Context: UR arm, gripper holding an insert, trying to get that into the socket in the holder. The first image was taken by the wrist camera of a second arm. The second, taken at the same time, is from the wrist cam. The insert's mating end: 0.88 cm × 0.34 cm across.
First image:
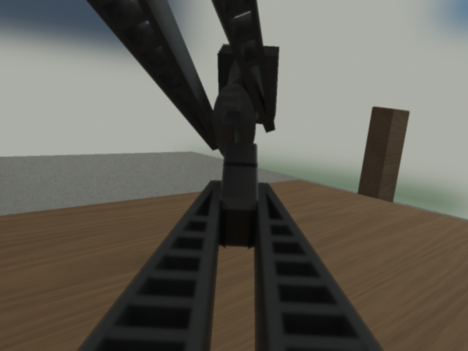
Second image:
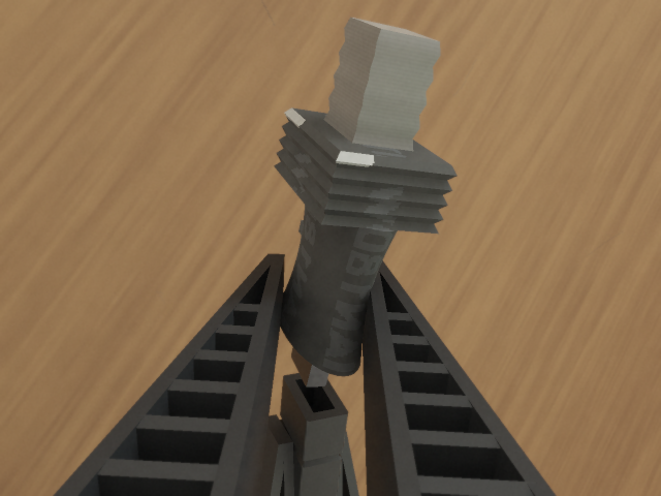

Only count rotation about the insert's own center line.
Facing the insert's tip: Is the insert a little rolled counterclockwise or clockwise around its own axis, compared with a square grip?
clockwise
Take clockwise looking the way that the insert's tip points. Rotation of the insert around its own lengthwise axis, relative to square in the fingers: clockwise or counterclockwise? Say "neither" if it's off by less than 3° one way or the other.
counterclockwise
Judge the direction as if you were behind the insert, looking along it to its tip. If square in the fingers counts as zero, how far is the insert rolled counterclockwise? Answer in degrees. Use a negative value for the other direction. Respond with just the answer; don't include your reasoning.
20.8
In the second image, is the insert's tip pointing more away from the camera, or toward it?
away
